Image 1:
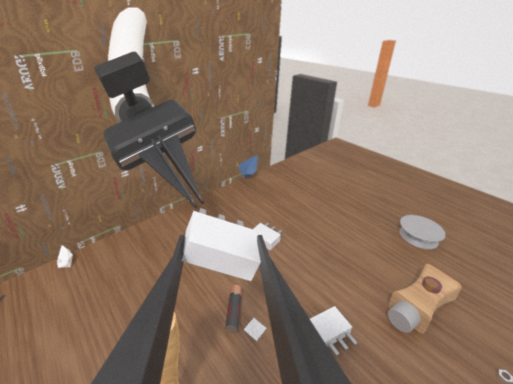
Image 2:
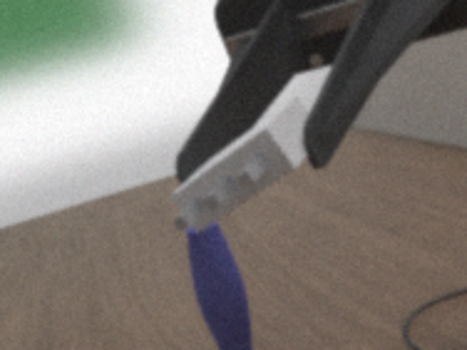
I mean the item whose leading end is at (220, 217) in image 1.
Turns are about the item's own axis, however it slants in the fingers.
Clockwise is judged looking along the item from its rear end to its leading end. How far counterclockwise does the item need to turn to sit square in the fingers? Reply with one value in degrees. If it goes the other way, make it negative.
+20
